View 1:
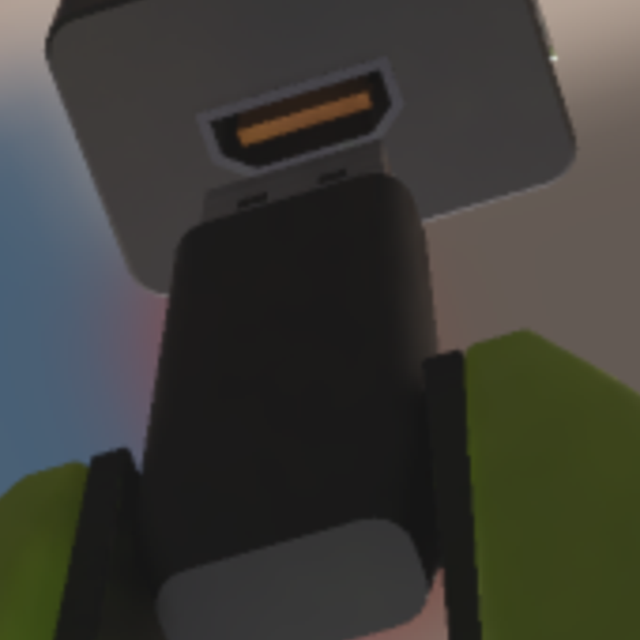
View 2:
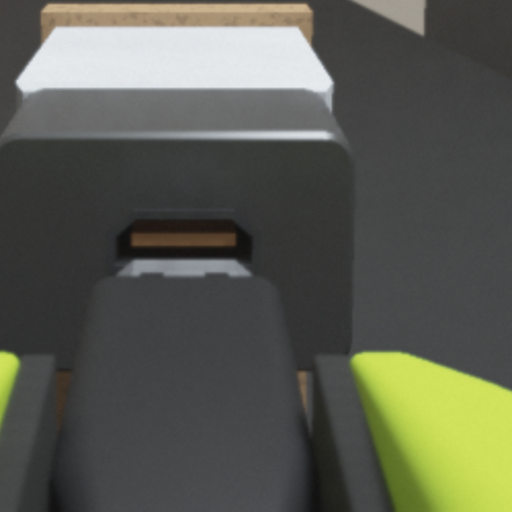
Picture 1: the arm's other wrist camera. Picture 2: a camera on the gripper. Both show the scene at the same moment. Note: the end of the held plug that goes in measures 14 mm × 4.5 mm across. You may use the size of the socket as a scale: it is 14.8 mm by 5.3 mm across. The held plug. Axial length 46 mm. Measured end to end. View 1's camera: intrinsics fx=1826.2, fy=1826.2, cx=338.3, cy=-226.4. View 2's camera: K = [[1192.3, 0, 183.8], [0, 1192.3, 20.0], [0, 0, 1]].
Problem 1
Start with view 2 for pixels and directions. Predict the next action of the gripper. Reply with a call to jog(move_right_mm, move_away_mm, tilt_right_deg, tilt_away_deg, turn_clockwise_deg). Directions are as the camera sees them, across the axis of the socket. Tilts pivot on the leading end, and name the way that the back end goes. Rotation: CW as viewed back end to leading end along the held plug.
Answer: jog(0.0, 0.0, 0, 0, 0)
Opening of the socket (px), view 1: (304, 123)
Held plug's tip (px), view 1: (302, 188)
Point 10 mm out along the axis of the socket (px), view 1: (303, 179)
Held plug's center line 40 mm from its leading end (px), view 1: (294, 523)
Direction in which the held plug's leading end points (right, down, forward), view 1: [-0.01, -0.24, 0.97]
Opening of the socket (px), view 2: (183, 242)
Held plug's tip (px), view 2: (184, 281)
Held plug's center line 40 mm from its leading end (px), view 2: (184, 506)
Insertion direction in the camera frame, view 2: [0.00, -0.14, 0.99]
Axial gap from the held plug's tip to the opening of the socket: 12 mm
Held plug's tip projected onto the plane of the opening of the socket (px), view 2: (184, 242)
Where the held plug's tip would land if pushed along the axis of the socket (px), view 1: (303, 122)
